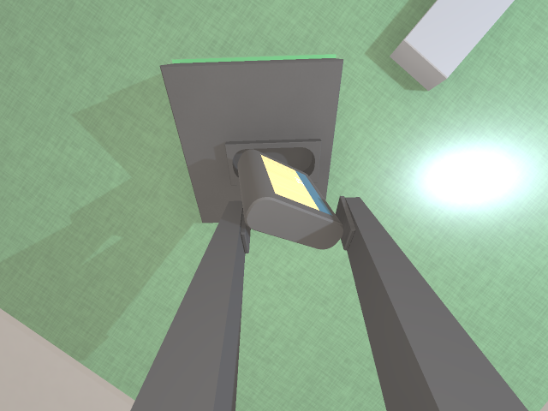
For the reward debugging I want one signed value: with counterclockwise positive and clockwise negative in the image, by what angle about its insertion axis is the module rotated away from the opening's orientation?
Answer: -31°

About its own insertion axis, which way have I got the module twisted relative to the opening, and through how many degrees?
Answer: Clockwise, through 31 degrees.

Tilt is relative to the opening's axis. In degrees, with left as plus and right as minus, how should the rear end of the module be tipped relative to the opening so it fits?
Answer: +10°

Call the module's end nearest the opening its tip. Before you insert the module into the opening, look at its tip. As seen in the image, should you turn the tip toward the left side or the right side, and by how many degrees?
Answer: The right side, 10 degrees

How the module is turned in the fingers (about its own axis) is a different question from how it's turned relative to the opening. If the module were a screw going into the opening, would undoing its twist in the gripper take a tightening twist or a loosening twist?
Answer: It would take a loosening twist of 31 degrees.

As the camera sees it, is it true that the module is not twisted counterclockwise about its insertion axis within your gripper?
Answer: Yes

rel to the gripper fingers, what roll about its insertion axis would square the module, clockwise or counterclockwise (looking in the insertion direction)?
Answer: counterclockwise
